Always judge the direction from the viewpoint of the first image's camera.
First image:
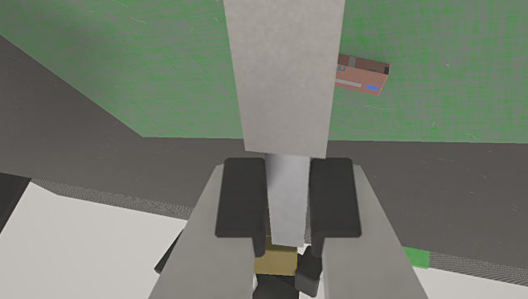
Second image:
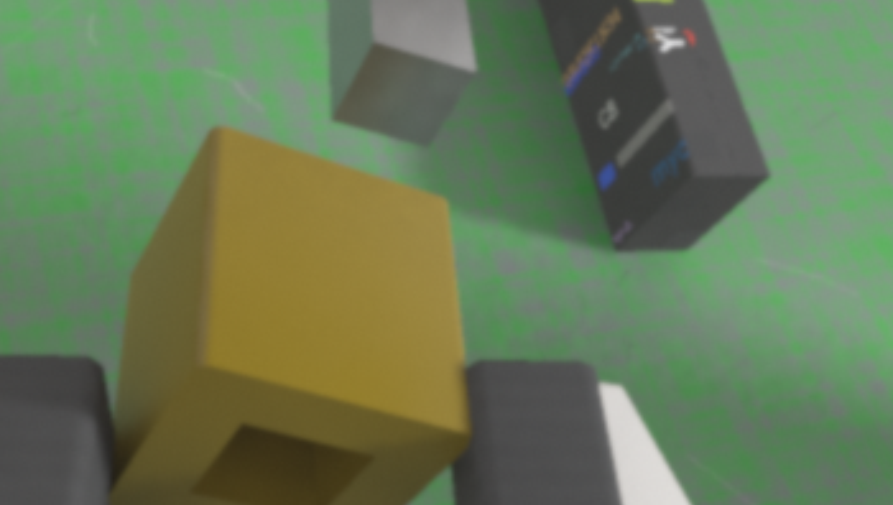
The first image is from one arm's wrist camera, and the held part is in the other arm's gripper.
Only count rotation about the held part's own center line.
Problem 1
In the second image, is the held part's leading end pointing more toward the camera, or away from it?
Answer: away

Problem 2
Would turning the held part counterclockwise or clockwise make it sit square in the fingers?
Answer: clockwise

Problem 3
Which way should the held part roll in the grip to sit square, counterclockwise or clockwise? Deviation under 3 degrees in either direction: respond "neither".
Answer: clockwise
